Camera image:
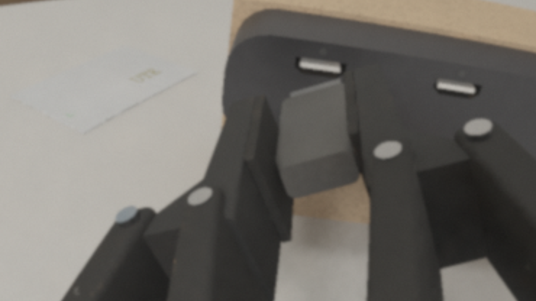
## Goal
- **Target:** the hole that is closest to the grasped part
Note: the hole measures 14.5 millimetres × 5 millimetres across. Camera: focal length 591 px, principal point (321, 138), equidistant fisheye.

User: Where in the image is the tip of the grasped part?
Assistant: (317, 92)
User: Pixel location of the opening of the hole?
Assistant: (320, 68)
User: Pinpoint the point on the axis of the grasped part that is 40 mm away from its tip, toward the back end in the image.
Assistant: (319, 164)
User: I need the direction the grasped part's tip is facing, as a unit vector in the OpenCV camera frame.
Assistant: [-0.02, -0.45, 0.89]
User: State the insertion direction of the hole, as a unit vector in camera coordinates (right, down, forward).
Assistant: [-0.01, -0.50, 0.86]
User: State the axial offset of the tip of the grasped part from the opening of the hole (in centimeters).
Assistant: 0.76 cm
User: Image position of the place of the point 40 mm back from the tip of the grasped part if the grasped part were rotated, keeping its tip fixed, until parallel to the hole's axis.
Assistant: (317, 174)
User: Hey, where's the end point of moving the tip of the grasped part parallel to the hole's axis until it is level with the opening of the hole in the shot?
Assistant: (317, 81)
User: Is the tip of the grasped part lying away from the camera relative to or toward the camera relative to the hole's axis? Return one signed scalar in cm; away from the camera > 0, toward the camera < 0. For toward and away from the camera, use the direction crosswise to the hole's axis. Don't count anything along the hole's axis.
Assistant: 0.39
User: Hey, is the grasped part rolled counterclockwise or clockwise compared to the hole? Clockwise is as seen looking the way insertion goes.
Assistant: counterclockwise
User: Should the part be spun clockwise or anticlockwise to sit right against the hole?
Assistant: clockwise
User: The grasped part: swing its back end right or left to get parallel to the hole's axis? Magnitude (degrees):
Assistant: left, 1 degree
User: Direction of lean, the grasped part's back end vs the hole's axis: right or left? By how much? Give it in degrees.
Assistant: right, 1 degree
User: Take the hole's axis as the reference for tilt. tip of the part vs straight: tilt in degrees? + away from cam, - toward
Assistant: +3°
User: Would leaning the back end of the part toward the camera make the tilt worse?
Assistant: Yes
